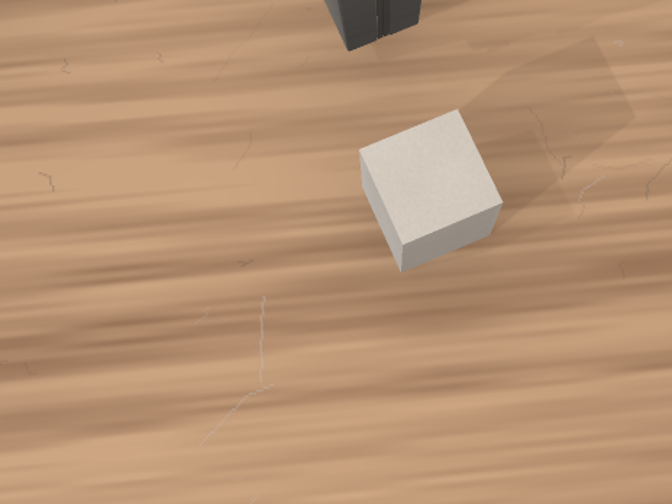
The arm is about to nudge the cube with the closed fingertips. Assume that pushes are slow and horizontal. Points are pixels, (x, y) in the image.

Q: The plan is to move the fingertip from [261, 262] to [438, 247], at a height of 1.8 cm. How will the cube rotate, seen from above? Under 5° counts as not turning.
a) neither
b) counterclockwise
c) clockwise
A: b
